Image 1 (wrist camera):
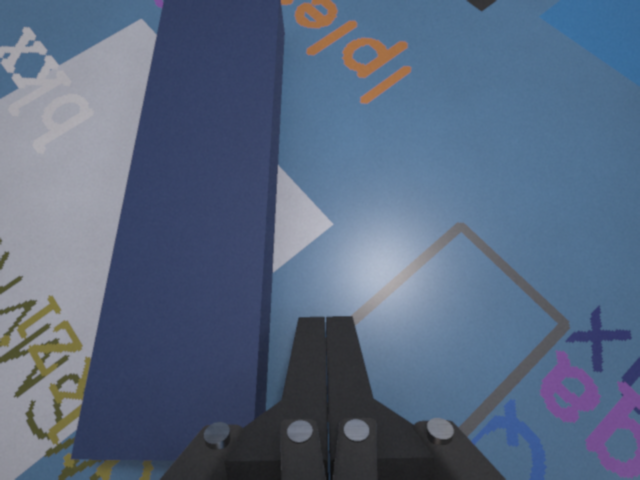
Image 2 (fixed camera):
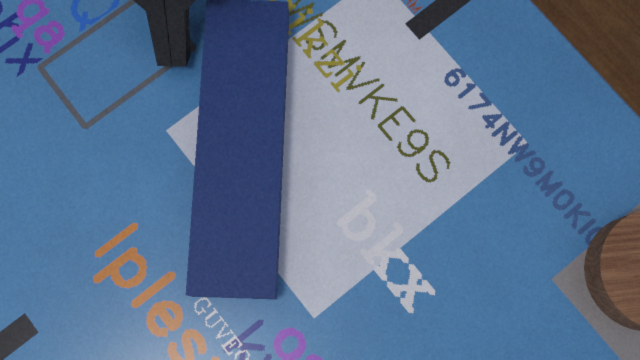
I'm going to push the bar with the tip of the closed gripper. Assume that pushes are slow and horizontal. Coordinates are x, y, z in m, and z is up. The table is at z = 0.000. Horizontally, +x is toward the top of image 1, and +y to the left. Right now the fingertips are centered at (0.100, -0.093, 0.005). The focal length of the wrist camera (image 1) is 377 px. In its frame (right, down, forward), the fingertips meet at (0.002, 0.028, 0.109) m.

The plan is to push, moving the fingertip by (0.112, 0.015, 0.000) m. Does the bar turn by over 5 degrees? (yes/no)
no
